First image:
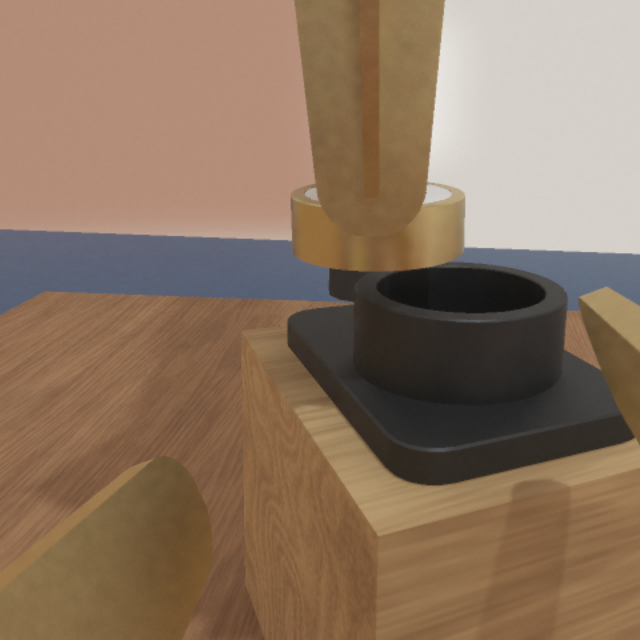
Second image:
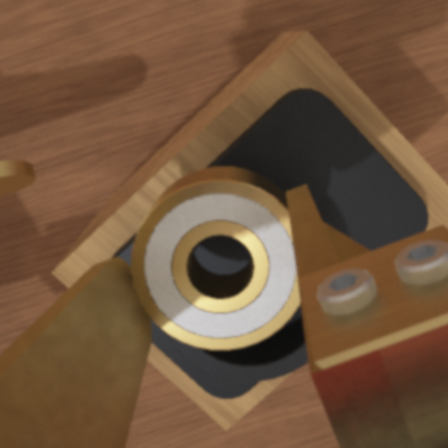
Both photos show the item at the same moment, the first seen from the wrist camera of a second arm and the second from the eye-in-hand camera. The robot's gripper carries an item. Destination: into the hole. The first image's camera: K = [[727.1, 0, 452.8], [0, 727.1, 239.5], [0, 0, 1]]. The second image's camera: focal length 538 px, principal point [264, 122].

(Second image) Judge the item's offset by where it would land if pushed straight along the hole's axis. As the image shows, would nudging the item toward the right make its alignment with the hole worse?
No
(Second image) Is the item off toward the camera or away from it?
toward
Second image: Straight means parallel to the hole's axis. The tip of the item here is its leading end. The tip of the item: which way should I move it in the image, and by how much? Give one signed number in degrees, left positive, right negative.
2°
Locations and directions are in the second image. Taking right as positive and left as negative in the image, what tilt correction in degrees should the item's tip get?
-2°
